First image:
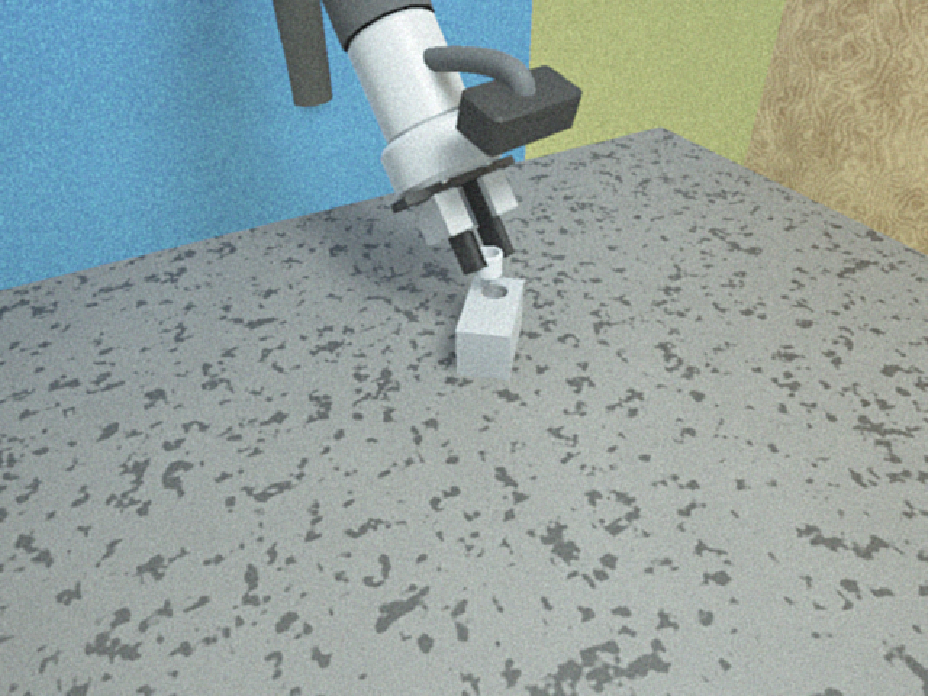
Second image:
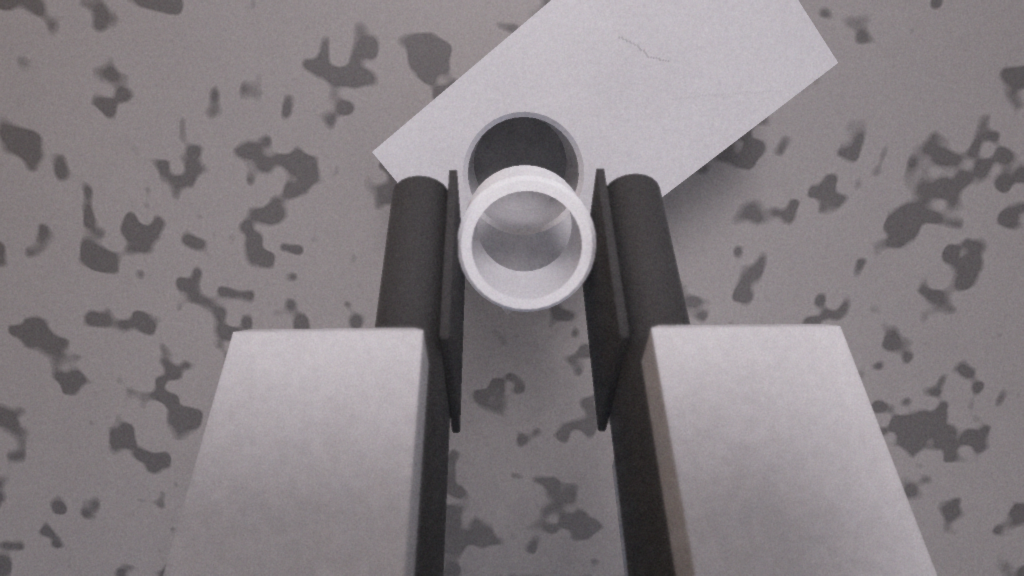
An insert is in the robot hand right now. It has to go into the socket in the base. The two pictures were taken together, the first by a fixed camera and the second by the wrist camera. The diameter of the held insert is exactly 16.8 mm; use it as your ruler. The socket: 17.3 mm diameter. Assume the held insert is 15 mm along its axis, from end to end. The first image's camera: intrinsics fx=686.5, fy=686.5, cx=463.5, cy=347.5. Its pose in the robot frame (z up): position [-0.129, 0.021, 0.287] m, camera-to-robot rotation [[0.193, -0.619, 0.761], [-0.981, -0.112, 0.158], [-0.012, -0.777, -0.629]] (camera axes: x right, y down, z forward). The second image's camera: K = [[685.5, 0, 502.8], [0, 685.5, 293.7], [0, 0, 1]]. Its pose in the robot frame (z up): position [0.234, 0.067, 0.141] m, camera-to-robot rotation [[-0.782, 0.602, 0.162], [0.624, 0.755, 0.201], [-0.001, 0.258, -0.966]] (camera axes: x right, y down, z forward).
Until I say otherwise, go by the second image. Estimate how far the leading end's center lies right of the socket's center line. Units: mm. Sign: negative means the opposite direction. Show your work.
Leading end at (524,225), socket at (523,174)
Gap along the axis ≈ 11.1 mm
Pushed straight in, it lands at (522,214)
Its miss has a component of 0.9 px left
Scale that way ≈ 6.43 px/mm
Offset = 0.9 / 6.43 = 0.1 mm
So: -0.1
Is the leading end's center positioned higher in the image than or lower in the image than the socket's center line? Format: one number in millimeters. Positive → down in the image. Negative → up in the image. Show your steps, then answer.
Leading end at (524,225), socket at (523,174)
Gap along the axis ≈ 11.1 mm
Pushed straight in, it lands at (522,214)
Its miss has a component of 39.5 px down in the image
Scale that way ≈ 6.45 px/mm
Offset = 39.5 / 6.45 = 6.1 mm
So: 6.1
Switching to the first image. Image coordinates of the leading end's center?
(488,272)
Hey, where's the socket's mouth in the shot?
(494,290)
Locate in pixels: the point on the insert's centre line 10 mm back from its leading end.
(488,258)
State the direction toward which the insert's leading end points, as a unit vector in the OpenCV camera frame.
[0.01, 0.78, 0.62]
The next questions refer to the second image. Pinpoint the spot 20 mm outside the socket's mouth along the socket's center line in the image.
(527,188)
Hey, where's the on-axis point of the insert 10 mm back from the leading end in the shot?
(525,238)
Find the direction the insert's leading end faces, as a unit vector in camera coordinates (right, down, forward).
[0.01, -0.27, 0.96]
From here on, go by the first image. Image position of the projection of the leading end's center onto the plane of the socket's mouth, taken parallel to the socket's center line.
(488,286)
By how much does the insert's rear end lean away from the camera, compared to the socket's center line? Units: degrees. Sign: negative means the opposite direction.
1
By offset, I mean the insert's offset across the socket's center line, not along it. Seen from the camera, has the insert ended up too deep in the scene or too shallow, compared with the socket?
Too deep
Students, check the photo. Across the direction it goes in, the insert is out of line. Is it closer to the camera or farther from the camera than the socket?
Farther
